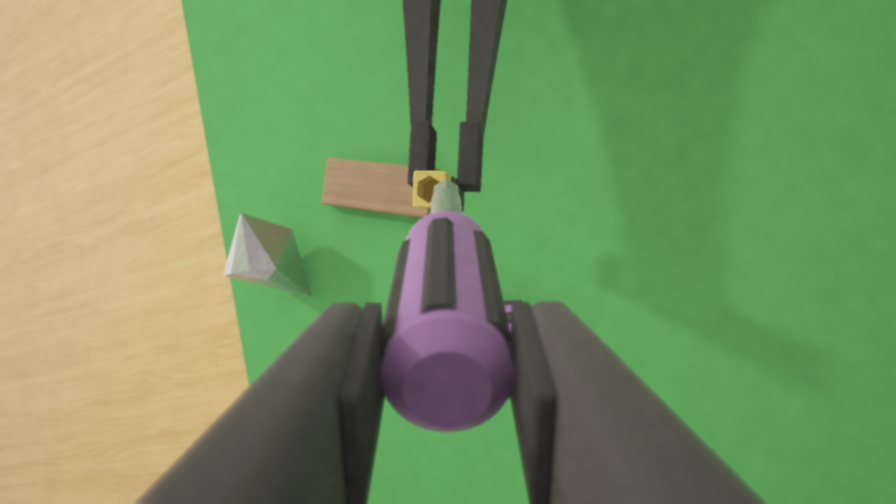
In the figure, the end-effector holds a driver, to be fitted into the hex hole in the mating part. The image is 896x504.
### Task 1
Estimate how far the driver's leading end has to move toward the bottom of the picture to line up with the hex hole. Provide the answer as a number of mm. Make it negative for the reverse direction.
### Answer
-1.7

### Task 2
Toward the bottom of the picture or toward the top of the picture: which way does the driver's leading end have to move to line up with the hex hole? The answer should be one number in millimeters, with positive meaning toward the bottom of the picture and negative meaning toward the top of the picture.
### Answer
-1.7

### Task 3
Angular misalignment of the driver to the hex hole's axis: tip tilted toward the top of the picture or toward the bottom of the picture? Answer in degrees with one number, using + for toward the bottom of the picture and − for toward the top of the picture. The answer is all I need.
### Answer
-18

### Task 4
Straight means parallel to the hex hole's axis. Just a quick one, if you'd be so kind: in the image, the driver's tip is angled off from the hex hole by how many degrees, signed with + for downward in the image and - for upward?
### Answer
-18°

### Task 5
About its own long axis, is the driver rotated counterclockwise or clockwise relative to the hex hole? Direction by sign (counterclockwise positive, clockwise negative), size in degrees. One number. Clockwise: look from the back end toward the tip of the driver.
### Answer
1

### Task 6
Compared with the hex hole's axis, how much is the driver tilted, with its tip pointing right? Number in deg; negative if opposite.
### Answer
-9

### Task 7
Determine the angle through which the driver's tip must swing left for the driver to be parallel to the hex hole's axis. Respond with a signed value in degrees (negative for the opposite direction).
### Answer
-9

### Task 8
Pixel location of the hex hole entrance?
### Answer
[429, 189]

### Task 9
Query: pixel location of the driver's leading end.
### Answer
[446, 192]

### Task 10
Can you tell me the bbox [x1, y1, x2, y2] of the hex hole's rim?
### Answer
[416, 176, 441, 202]

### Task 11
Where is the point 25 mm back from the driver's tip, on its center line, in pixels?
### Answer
[446, 219]

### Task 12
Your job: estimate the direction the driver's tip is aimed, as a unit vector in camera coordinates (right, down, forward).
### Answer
[0.00, -0.34, 0.94]

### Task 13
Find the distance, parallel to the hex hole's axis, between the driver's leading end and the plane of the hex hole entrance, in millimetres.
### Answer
Can't tell exactly from nearly end-on: probably 5 to 24 mm. A look from the side would help.

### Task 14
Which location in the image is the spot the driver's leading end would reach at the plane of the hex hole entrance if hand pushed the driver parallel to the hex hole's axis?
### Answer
[453, 194]

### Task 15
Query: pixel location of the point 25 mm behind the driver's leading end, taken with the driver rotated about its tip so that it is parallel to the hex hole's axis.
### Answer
[428, 185]

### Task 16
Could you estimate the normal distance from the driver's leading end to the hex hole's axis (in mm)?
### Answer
7.6
